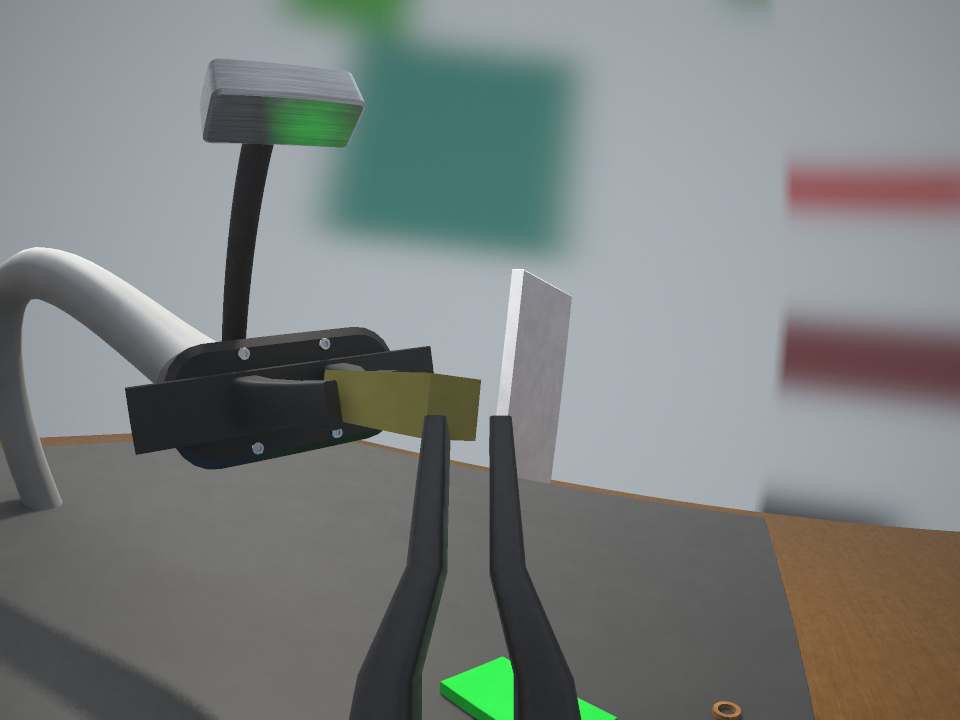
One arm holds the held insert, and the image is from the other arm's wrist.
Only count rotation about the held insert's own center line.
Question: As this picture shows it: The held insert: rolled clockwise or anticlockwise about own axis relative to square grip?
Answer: Clockwise

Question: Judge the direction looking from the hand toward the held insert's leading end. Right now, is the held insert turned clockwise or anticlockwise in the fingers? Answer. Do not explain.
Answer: Anticlockwise

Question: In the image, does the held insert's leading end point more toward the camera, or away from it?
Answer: Toward

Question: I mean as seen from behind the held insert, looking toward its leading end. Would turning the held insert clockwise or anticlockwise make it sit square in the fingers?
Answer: Clockwise

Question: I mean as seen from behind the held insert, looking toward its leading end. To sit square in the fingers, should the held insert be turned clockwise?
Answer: Yes
